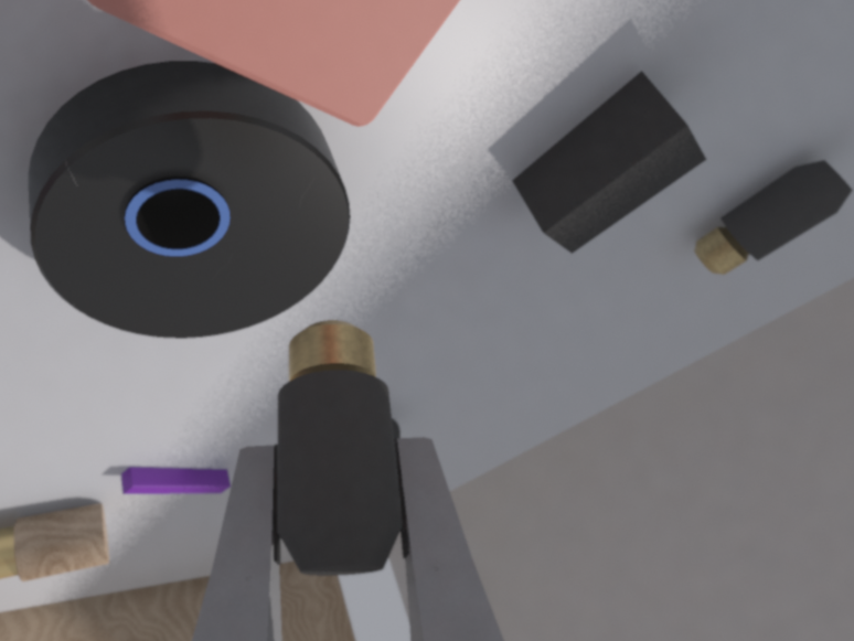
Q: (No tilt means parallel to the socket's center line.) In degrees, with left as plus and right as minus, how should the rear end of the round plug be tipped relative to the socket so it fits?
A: -13°

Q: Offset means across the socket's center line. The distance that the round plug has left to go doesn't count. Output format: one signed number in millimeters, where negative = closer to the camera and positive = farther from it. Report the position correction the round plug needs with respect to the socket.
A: -8

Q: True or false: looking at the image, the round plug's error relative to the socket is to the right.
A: True

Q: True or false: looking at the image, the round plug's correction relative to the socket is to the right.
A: False

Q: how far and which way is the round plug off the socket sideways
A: 25 mm right
